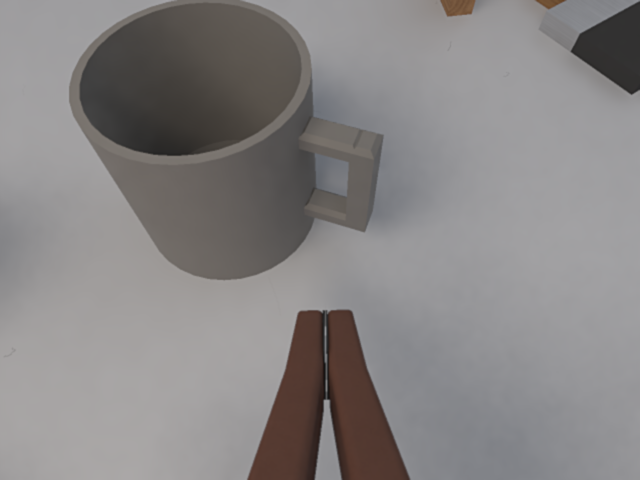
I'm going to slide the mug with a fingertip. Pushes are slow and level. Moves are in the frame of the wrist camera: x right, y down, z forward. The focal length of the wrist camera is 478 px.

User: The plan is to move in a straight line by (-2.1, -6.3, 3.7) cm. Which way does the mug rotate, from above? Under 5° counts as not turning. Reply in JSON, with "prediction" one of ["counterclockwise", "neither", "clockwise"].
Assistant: {"prediction": "counterclockwise"}

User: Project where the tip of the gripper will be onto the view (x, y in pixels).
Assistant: (268, 148)

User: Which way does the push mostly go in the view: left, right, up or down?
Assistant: up

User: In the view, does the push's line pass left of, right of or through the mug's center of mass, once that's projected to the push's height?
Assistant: Right of it
